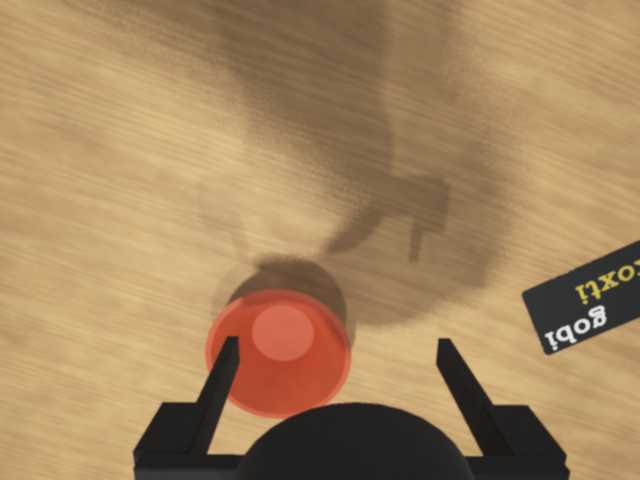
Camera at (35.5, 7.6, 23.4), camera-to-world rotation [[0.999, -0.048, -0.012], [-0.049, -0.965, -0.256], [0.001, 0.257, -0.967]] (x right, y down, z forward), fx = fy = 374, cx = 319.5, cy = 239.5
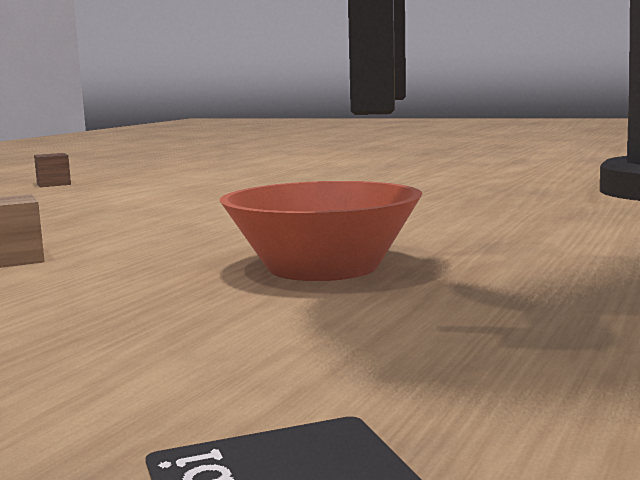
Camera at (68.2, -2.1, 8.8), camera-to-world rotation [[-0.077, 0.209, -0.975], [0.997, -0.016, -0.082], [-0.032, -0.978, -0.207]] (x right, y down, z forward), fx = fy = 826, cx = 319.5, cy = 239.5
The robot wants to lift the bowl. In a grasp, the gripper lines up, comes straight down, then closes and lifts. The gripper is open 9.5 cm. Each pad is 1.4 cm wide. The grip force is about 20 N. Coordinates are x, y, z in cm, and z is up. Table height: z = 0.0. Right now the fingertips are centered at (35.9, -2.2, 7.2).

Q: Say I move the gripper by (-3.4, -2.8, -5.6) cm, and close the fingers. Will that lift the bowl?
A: Yes.

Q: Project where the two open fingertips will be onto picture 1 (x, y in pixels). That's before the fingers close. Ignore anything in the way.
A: (209, 343) and (355, 344)

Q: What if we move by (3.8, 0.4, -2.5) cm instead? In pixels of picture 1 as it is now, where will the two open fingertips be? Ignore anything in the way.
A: (317, 313) and (491, 315)

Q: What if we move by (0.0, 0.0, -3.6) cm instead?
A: (253, 314) and (418, 316)

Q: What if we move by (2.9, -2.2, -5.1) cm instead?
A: (306, 333) and (457, 334)

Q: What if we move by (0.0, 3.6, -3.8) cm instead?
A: (247, 253) and (417, 255)
